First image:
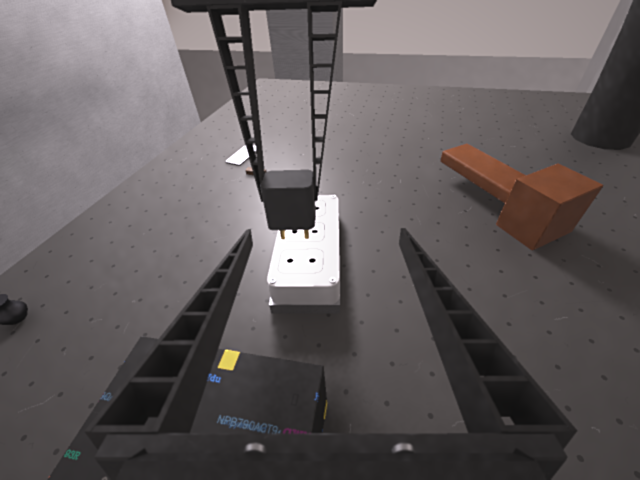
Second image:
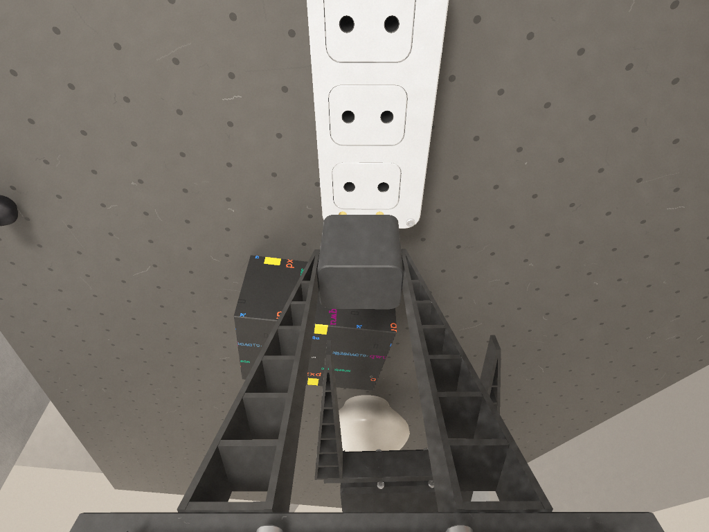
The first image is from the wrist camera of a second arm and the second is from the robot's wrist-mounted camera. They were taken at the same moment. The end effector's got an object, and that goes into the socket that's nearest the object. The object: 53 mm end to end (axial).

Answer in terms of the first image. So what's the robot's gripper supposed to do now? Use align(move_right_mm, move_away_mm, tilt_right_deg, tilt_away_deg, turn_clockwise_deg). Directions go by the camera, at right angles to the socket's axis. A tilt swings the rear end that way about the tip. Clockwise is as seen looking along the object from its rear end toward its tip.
align(2.7, 0.3, 0, 0, 0)
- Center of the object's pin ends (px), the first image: (295, 238)
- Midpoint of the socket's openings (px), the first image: (301, 260)
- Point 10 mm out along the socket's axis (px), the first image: (300, 251)
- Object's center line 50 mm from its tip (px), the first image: (287, 182)
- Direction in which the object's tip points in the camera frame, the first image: [0.05, 0.77, 0.64]
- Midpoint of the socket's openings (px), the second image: (366, 187)
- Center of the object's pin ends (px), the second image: (361, 214)
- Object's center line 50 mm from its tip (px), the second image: (360, 283)
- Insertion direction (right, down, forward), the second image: [0.02, -0.68, 0.73]
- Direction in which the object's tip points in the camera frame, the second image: [0.02, -0.68, 0.73]
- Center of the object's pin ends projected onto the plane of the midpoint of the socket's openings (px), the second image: (361, 188)
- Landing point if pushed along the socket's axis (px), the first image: (298, 261)
